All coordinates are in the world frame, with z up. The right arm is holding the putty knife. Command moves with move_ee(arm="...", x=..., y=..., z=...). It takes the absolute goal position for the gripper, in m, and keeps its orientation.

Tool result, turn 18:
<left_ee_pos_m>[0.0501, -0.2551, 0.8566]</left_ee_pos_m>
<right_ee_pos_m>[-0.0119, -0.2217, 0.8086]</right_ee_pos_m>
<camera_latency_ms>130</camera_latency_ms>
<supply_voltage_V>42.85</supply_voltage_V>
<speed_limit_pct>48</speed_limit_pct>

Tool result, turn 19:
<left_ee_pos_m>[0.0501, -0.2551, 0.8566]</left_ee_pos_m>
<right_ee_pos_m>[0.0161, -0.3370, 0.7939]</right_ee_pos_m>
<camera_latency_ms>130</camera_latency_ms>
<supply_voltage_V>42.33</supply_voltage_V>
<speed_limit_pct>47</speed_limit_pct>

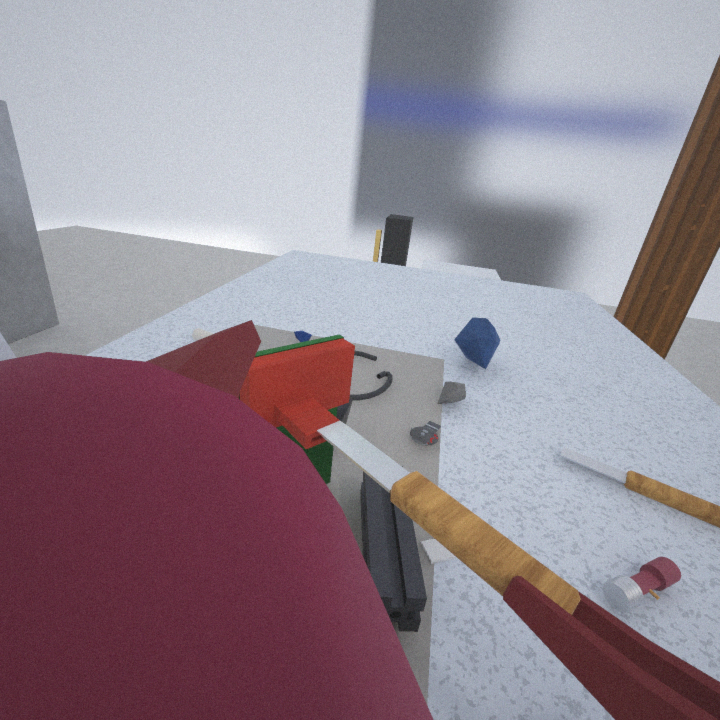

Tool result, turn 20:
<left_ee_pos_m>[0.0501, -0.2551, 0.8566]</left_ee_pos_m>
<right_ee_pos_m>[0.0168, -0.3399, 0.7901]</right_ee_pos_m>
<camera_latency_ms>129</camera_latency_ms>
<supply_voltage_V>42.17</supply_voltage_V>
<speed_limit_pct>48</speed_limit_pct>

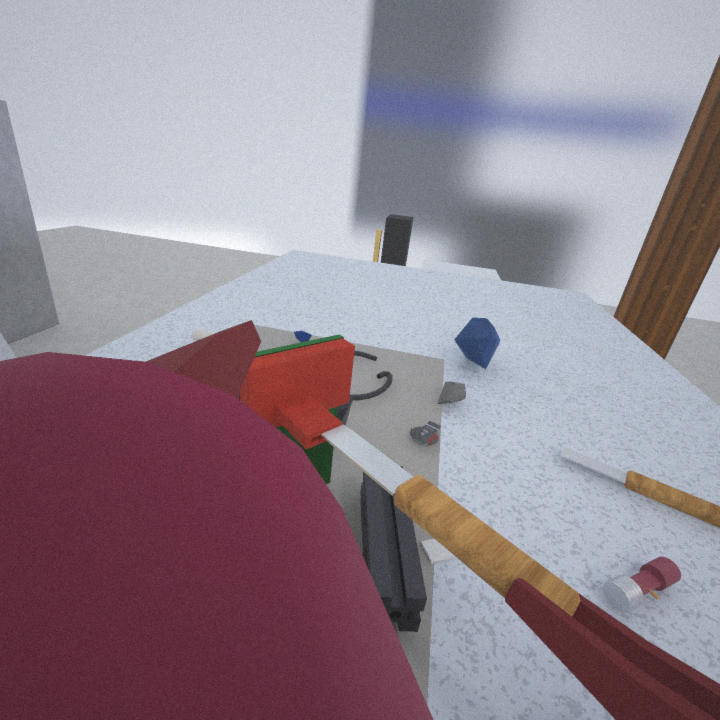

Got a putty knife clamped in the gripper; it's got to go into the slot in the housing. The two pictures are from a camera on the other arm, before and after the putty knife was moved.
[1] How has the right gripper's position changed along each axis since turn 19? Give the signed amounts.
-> [0.0007, -0.0029, -0.0038]
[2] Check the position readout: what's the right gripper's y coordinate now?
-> -0.3399
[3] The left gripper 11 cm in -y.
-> move_ee(arm="left", x=0.0501, y=-0.3651, z=0.8566)
